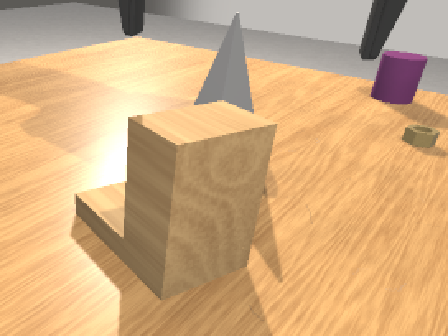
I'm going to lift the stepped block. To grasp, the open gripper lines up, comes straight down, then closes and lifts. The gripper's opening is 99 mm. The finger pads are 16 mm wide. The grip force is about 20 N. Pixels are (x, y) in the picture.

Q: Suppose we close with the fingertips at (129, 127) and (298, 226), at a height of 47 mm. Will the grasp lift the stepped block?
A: Yes
